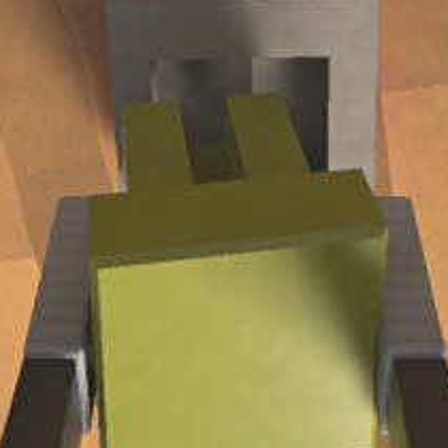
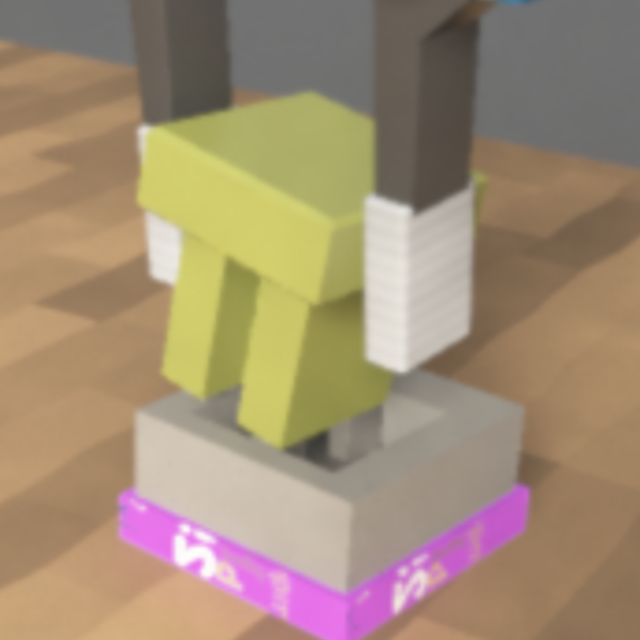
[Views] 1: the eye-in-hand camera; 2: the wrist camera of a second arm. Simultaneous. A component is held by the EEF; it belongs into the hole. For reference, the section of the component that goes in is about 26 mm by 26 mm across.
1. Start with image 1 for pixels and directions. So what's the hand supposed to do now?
Swing the component's rear end 9.1° left, pivoting on its tip. Shift the component 7 mm right and 4 mm closer to the camera. Then slide it straight in.
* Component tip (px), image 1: [201, 162]
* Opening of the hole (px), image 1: [241, 135]
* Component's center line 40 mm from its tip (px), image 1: [239, 352]
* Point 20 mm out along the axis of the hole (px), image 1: [241, 215]
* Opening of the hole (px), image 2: [319, 412]
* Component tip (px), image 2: [274, 394]
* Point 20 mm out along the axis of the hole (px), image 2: [326, 296]
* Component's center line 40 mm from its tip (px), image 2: [318, 164]
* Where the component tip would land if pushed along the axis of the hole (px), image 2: [273, 406]
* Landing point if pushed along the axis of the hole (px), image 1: [202, 154]
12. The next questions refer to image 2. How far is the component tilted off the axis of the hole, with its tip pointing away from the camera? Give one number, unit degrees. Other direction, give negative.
5.4
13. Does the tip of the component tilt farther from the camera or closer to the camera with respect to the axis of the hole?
Farther
